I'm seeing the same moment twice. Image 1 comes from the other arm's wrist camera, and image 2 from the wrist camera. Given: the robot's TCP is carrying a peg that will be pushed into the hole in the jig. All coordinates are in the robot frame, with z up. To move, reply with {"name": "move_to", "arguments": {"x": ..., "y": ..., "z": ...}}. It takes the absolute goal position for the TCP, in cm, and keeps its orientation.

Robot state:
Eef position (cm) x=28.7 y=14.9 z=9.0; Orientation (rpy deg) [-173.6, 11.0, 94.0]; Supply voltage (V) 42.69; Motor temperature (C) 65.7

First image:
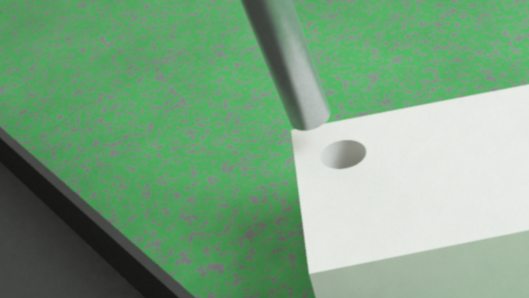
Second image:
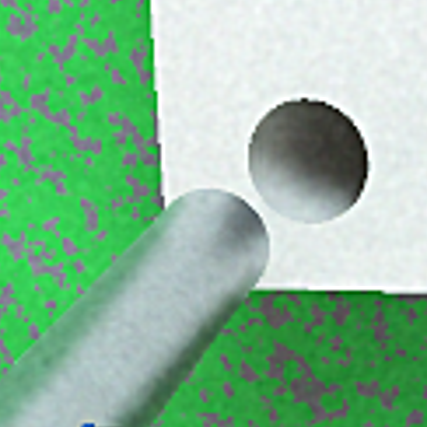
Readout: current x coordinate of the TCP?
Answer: 28.7 cm
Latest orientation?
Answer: [-173.6, 11.0, 94.0]
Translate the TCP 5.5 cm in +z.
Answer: {"name": "move_to", "arguments": {"x": 28.7, "y": 14.9, "z": 14.5}}
